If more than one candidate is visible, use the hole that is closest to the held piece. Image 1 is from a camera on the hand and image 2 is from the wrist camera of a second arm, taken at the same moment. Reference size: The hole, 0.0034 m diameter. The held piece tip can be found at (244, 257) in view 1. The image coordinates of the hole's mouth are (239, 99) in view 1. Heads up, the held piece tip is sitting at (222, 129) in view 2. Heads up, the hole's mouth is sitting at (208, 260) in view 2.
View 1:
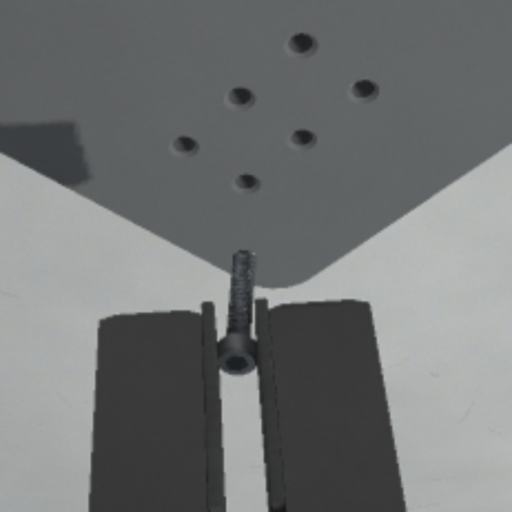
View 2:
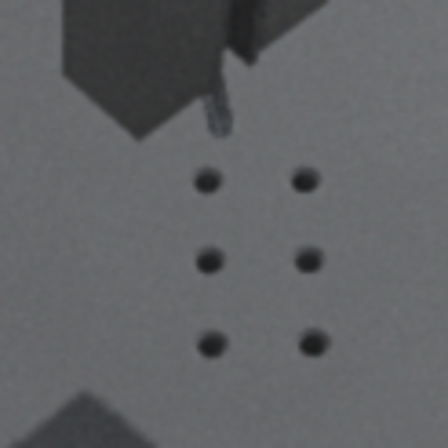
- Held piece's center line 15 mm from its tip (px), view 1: (237, 345)
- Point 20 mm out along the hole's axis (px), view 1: (243, 200)
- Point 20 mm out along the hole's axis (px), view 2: (210, 161)
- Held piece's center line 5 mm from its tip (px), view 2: (215, 99)
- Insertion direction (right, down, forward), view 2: [-0.04, 0.46, 0.89]
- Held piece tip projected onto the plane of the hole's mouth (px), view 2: (218, 271)
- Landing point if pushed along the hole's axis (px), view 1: (238, 110)
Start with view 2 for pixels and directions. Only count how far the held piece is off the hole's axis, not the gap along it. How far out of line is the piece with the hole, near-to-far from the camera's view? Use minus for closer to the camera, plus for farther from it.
-1.6 mm
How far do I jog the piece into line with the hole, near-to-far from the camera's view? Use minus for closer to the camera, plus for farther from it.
+1.6 mm
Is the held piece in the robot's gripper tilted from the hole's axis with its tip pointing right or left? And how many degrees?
Right, 10°
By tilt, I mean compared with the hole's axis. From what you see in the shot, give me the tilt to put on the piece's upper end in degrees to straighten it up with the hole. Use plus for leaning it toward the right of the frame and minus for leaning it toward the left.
10°
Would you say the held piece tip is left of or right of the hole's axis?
Right
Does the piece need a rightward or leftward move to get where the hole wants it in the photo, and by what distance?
Leftward, 1.3 mm
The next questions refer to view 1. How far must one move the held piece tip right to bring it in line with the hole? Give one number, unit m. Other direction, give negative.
+0.0002
